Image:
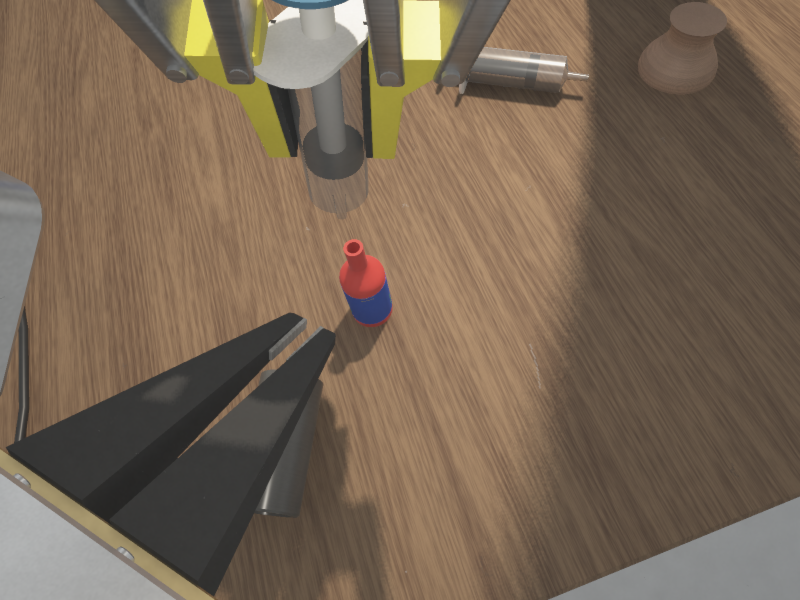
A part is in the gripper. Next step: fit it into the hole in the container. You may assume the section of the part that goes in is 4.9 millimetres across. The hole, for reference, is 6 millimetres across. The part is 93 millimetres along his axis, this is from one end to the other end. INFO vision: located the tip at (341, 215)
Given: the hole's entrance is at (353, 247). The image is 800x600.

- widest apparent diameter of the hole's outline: 14 px
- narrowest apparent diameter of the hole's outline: 11 px
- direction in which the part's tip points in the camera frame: [-0.02, 0.47, 0.88]
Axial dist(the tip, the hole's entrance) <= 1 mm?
no
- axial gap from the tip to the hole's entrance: 26.0 mm
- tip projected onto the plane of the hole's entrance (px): (353, 251)
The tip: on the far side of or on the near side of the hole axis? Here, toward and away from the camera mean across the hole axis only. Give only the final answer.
near side
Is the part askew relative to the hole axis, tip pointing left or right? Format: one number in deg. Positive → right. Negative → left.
-7
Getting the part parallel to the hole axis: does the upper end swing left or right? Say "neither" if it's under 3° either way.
left
